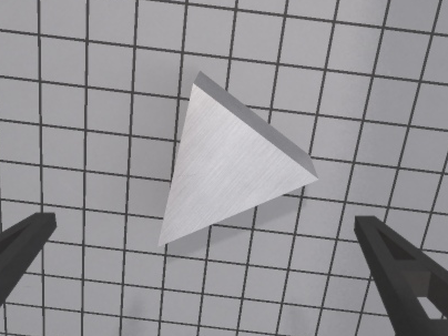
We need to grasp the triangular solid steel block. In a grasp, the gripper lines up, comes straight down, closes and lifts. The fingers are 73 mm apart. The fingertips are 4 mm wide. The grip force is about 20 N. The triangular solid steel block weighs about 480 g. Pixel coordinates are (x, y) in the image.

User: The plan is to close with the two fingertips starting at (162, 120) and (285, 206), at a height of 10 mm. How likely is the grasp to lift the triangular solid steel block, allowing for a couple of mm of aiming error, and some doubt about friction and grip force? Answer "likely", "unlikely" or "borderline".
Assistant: borderline
